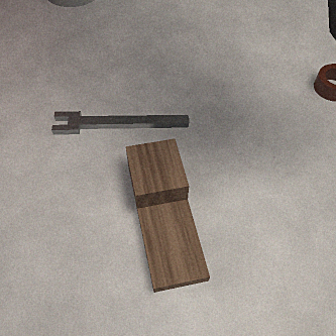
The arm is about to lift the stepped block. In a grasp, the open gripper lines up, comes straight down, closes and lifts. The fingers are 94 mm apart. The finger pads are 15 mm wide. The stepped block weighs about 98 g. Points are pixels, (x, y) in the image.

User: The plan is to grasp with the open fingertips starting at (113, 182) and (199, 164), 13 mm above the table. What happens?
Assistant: It's held firmly, and lifts cleanly.
